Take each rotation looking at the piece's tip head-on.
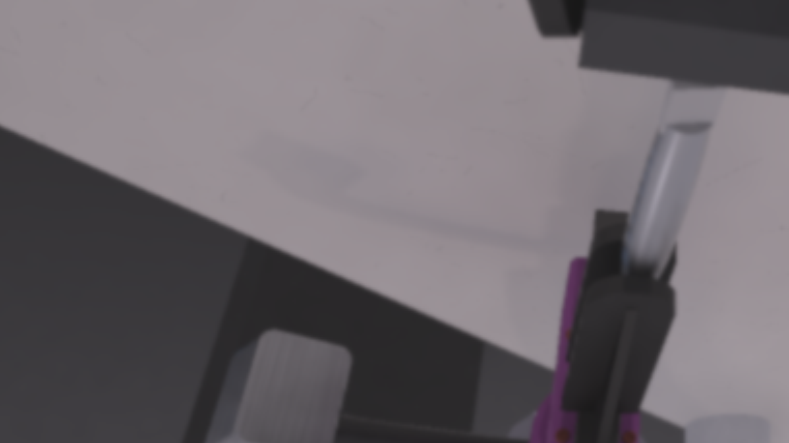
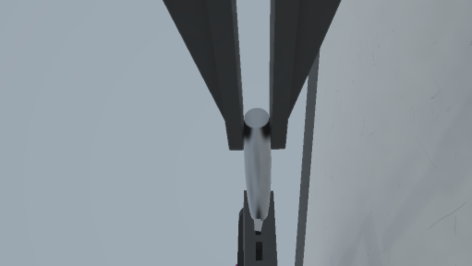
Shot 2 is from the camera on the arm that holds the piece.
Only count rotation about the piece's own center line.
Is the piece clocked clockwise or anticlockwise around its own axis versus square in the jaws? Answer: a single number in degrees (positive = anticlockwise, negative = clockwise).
12

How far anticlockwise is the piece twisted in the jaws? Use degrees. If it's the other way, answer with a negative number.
12
